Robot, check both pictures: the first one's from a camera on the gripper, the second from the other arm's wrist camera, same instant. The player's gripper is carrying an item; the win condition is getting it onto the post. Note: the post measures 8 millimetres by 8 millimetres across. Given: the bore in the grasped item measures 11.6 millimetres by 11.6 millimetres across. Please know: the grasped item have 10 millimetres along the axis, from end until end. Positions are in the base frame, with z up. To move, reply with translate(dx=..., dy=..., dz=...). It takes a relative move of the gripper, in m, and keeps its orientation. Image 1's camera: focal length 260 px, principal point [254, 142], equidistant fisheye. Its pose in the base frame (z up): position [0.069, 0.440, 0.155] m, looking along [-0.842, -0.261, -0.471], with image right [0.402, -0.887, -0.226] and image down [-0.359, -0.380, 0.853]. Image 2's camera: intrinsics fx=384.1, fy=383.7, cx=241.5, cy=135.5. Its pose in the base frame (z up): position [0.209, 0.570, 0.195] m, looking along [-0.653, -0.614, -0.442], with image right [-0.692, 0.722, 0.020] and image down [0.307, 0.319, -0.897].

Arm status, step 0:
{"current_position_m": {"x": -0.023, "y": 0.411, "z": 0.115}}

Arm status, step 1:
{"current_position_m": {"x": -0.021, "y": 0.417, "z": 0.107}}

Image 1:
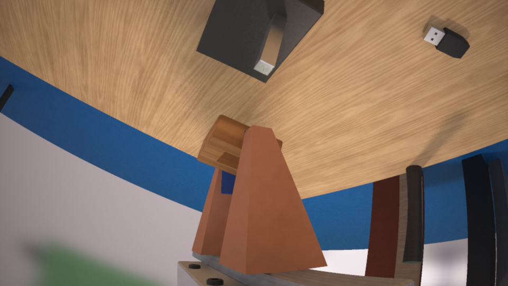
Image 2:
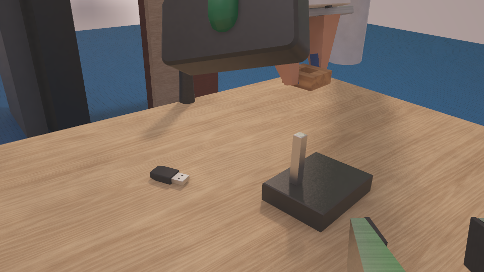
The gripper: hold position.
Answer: translate(dx=0.000, dy=0.000, dz=0.000)
